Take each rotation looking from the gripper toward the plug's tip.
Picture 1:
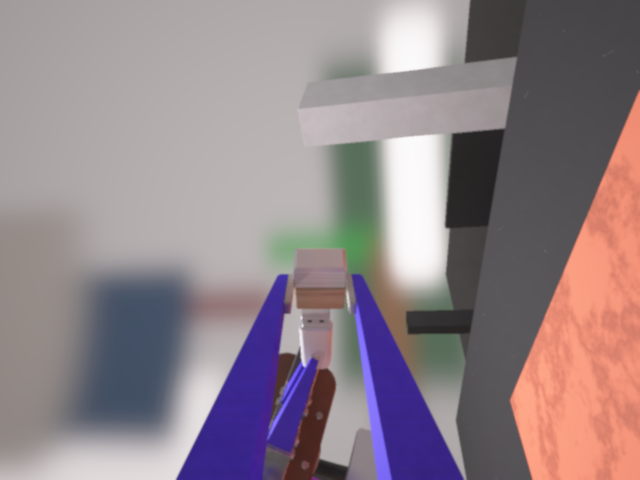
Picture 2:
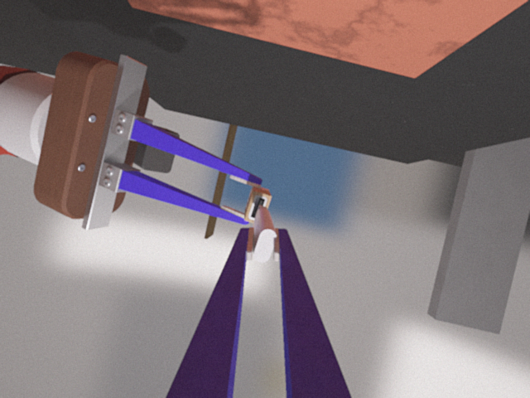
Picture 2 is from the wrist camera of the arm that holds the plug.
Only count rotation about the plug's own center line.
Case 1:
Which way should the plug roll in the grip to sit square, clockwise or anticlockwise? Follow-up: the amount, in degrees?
Anticlockwise, 16°

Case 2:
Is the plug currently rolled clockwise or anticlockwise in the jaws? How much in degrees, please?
Clockwise, 16°
